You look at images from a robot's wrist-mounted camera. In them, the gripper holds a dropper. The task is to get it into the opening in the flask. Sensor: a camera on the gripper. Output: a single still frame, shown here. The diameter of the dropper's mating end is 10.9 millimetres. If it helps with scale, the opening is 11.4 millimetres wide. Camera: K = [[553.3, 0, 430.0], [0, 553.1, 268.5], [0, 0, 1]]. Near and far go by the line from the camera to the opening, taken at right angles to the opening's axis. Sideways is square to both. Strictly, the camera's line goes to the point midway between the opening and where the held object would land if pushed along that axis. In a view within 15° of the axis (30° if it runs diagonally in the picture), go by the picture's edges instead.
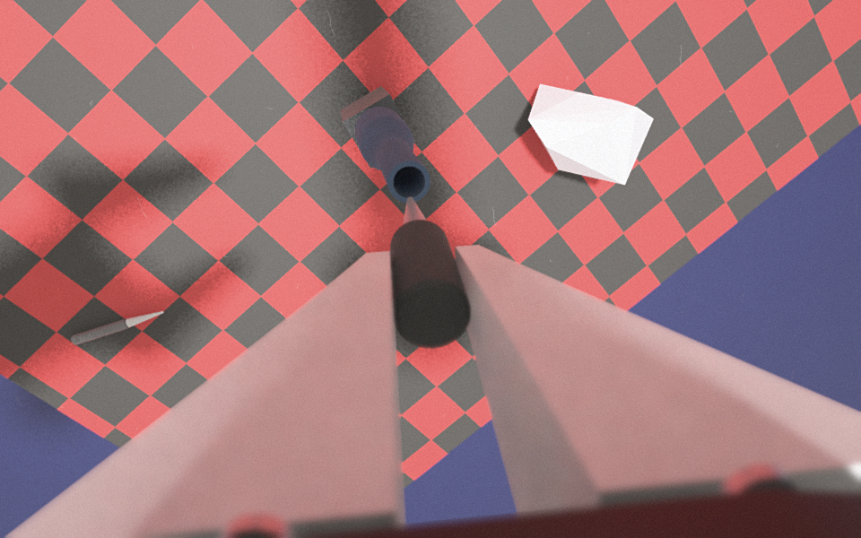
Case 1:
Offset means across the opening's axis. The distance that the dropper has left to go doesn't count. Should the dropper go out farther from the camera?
No

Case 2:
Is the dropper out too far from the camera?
Yes

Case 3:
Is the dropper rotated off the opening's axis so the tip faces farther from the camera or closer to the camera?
farther

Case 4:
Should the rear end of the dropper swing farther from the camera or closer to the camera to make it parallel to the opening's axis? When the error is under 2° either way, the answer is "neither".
farther

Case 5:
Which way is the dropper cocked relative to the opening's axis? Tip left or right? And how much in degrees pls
right, 4.4°

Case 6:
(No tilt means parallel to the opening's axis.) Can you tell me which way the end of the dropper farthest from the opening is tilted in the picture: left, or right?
Left
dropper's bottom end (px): (410,199)
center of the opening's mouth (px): (409,182)
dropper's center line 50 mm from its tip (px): (419,248)
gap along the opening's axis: 1.3 mm
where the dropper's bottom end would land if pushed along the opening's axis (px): (409,198)
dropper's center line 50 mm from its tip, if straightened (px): (436,249)
